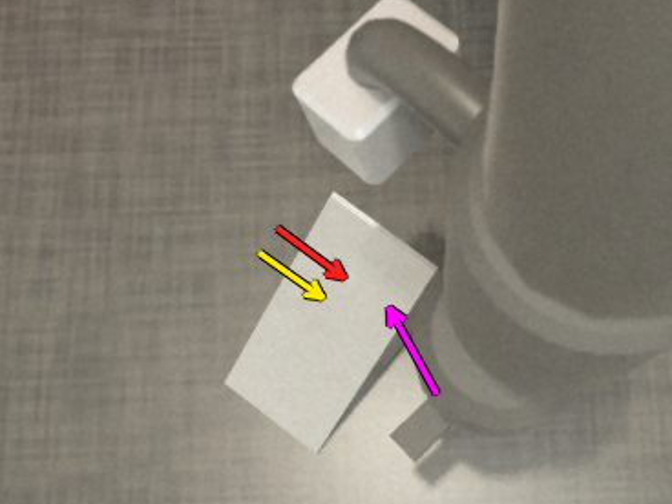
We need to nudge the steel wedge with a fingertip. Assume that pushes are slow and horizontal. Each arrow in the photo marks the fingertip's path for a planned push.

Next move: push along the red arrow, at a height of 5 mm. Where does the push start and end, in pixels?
From [278, 229] to [343, 276]

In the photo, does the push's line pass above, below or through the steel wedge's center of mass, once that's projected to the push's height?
Above it

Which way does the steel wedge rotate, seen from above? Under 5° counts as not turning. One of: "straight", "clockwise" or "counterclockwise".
clockwise
